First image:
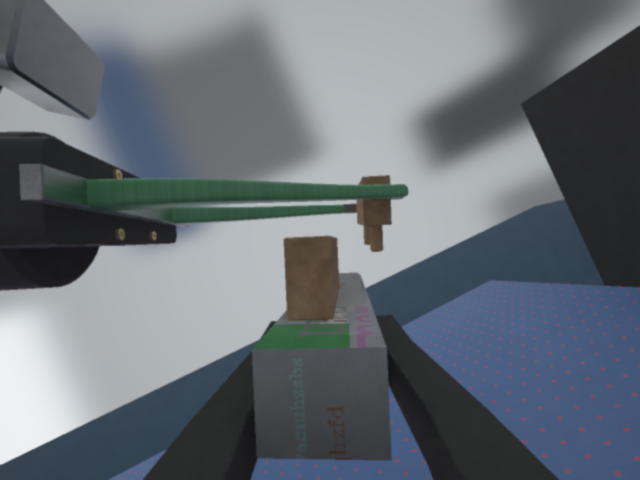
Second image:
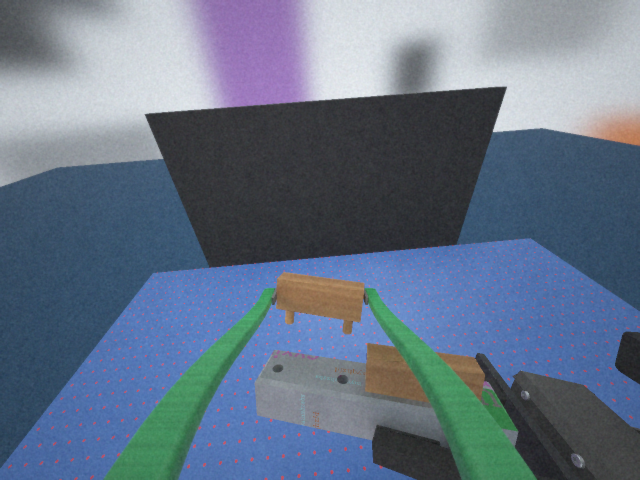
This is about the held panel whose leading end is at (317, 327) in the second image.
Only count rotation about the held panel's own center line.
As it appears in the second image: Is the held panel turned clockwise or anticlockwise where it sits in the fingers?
Clockwise

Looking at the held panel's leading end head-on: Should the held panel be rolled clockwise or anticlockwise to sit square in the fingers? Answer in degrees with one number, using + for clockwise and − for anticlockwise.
11
